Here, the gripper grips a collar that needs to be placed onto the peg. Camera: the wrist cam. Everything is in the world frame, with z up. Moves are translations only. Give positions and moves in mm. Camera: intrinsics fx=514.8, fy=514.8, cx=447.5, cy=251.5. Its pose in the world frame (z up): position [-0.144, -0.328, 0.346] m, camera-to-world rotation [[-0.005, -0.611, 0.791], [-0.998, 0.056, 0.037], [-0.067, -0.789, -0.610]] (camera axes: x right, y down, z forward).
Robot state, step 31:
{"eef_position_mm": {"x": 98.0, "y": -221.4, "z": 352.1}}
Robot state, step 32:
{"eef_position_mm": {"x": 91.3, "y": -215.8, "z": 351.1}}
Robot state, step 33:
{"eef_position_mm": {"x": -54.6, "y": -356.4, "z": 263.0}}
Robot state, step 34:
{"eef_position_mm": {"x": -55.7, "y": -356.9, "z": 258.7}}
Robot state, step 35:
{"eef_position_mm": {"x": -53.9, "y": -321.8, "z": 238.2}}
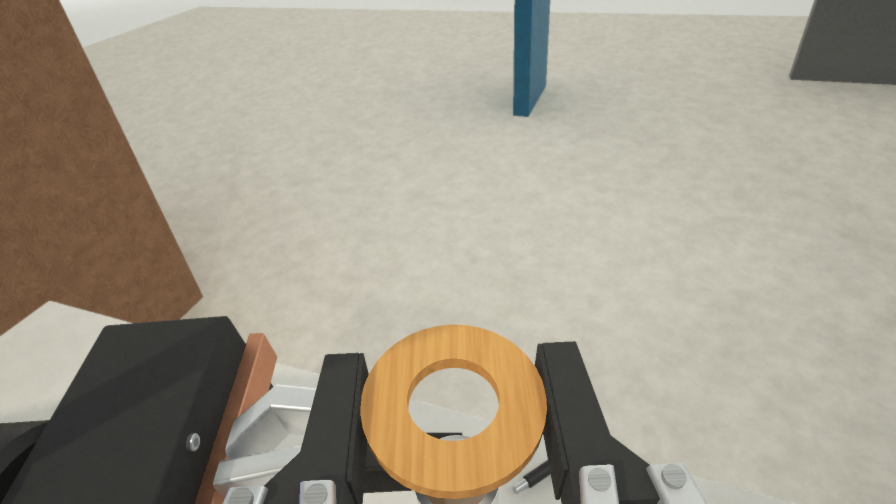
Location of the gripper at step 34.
{"x": -55.7, "y": -356.9, "z": 258.7}
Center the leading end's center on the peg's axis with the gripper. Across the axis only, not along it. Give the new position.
{"x": -66.8, "y": -321.6, "z": 236.7}
